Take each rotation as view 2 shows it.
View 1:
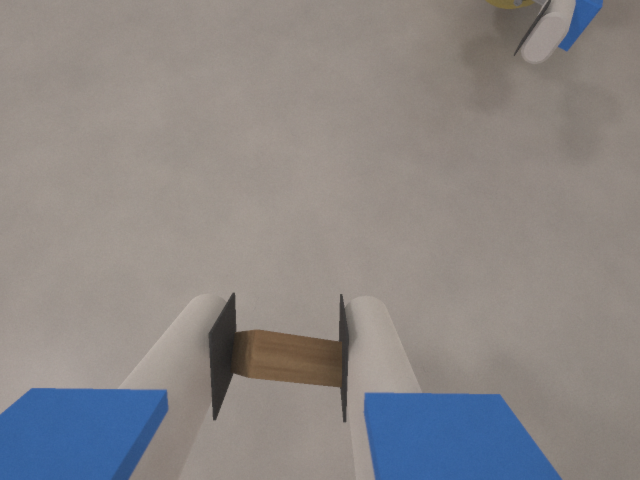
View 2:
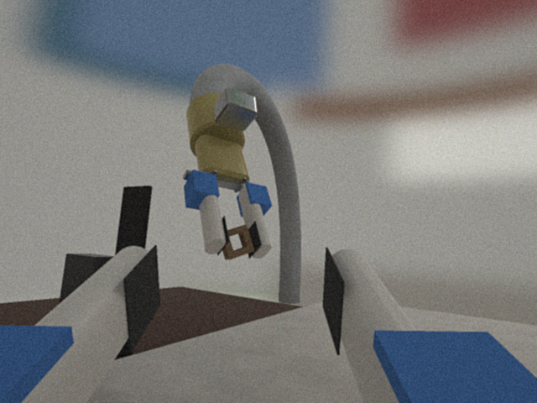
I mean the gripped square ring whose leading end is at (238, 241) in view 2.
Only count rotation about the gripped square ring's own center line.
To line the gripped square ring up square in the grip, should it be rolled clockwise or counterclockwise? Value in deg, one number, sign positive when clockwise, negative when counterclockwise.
23
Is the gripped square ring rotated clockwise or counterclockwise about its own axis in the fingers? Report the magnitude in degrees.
counterclockwise, 23 degrees
